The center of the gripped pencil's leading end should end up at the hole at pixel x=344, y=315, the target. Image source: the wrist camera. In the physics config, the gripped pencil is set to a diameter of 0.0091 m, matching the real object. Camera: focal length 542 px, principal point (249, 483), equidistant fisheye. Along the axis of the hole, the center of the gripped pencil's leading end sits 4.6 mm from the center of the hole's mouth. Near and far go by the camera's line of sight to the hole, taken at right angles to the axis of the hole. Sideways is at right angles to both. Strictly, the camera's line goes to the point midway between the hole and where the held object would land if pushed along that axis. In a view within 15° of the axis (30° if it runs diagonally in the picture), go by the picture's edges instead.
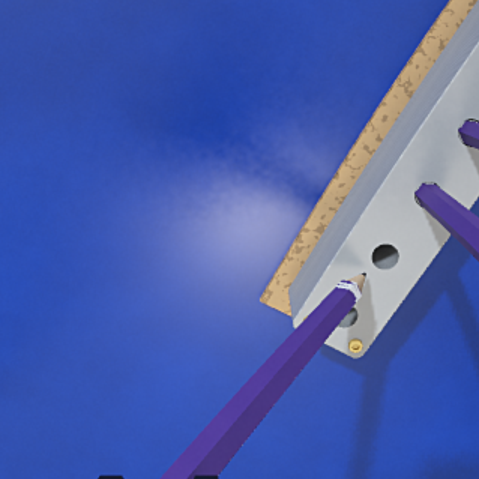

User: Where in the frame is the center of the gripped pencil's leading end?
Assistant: (365, 273)
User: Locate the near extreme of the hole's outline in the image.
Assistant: (340, 304)
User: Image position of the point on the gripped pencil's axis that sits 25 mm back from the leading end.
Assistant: (342, 299)
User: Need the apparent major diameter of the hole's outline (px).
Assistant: 27
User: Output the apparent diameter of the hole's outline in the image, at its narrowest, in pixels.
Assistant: 24
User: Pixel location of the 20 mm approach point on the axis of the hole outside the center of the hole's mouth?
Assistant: (353, 342)
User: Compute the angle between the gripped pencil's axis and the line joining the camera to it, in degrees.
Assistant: 26
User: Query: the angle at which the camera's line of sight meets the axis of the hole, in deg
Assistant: 28
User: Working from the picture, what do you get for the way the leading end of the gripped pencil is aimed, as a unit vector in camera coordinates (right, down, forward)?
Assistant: [0.45, -0.63, 0.63]
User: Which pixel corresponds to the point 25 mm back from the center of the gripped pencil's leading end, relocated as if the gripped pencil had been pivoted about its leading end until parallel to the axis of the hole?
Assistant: (379, 303)
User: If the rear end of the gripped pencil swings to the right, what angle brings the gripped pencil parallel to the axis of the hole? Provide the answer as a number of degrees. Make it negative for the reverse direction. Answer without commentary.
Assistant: +25
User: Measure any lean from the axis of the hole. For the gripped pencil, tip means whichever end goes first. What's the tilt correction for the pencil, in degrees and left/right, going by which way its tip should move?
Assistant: 25° left
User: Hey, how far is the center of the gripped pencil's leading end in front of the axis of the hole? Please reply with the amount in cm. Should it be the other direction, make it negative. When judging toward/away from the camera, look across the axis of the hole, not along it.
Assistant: +1.51
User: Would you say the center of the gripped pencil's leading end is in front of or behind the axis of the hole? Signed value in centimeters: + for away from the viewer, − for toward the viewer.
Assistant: -1.51
